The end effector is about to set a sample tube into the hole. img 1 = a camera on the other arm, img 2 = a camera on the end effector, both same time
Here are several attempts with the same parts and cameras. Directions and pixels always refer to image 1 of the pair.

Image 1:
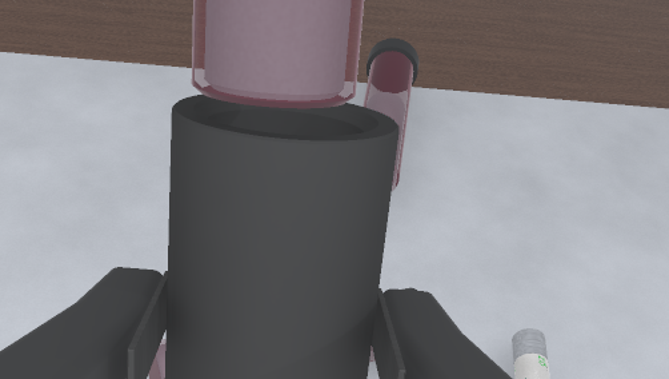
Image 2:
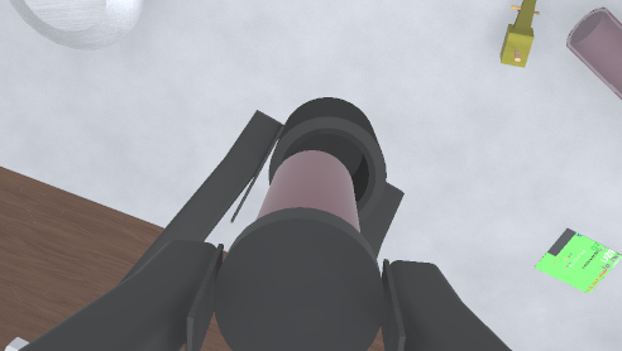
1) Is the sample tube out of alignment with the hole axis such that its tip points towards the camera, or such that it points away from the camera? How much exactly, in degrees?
Towards, 1°
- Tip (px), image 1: (273, 94)

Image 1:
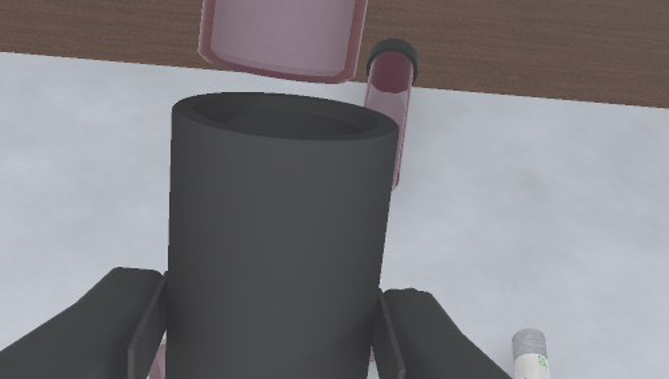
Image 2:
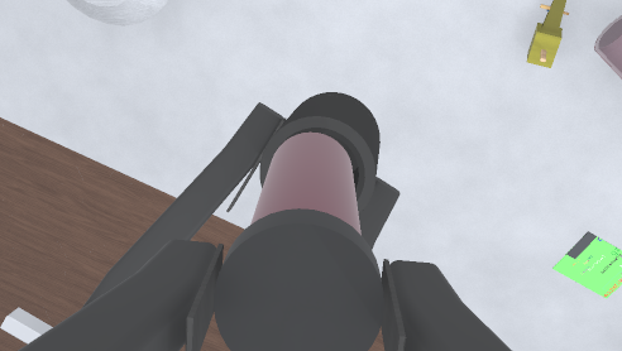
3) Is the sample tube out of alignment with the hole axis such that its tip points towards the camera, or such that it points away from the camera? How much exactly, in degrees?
Towards, 3°
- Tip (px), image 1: (276, 69)

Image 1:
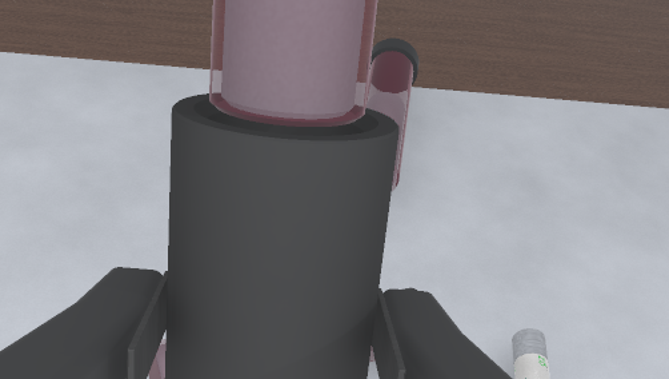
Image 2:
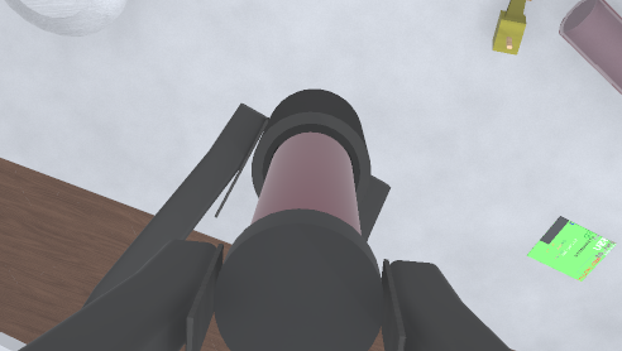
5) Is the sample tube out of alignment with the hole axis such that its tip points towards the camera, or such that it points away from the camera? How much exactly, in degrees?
0°
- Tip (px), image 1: (286, 110)

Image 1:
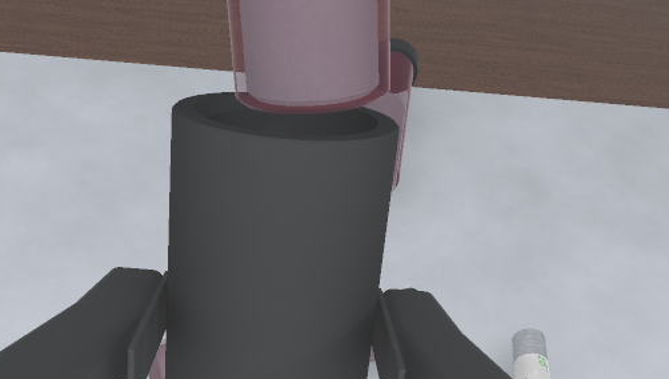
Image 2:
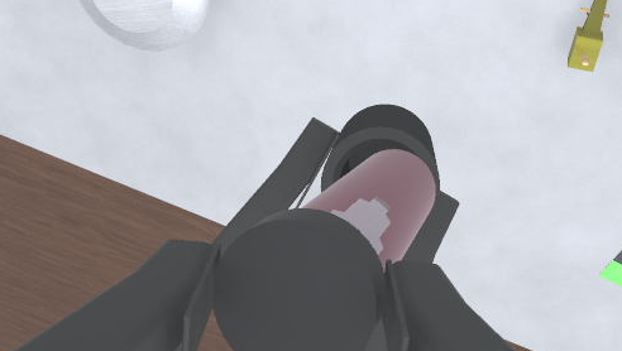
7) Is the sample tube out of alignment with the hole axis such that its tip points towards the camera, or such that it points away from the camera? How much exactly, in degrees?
Away, 3°
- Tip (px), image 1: (313, 96)

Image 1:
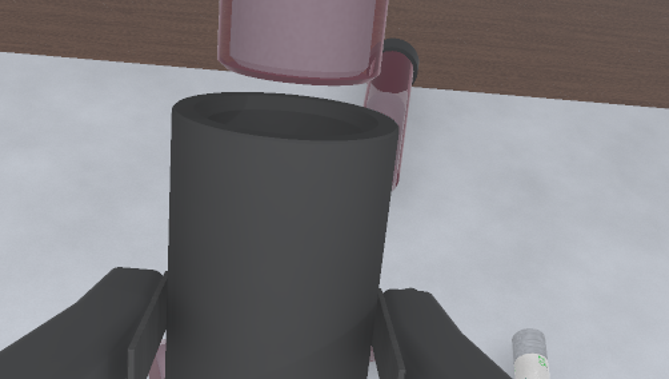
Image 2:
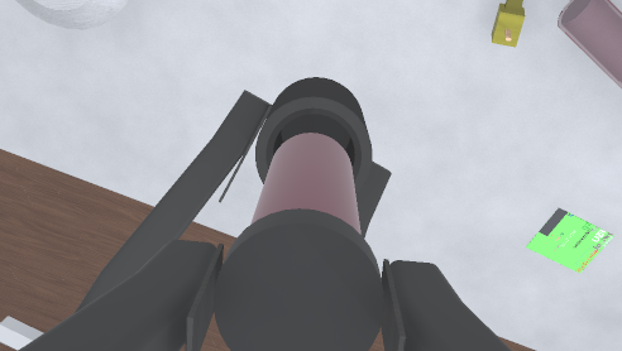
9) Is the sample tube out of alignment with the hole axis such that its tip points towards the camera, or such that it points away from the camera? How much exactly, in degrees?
0°
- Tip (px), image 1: (298, 71)
